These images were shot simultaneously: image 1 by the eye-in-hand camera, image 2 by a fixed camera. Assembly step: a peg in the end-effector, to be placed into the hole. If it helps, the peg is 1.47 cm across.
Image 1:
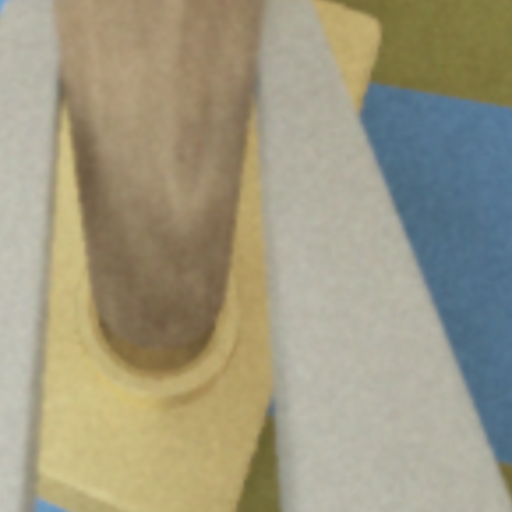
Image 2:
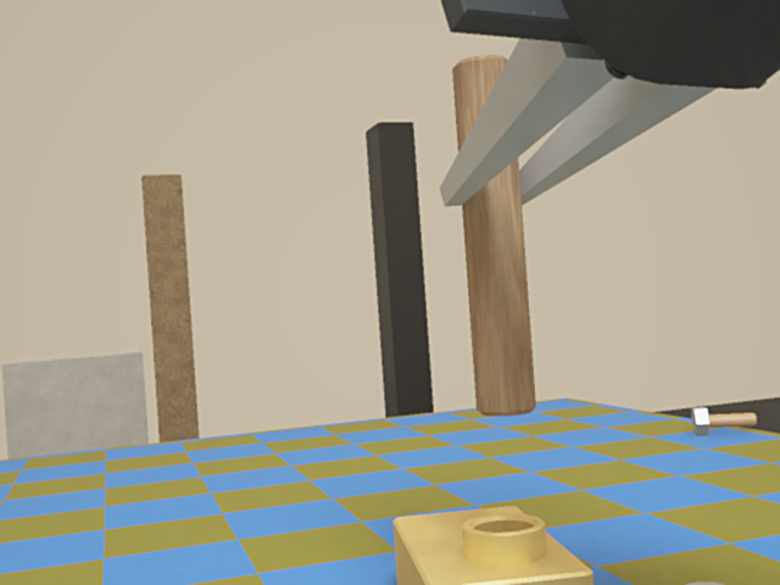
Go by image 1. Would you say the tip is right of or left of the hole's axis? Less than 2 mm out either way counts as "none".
none
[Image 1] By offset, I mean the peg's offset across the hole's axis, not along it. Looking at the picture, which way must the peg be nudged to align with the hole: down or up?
Up
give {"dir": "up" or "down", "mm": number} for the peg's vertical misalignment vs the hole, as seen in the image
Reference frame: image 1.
{"dir": "down", "mm": 5}
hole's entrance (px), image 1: (157, 304)
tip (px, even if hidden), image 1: (158, 278)
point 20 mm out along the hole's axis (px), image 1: (157, 254)
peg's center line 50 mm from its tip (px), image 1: (158, 92)
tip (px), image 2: (506, 412)
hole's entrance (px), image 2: (503, 523)
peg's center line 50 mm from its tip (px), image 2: (492, 210)
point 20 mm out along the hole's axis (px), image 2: (497, 443)
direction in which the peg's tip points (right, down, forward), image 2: [0.07, 1.00, -0.01]
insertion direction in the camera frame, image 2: [0.07, 1.00, -0.01]
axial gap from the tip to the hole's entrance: 28 mm
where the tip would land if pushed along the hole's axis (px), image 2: (514, 526)
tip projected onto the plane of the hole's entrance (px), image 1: (158, 345)
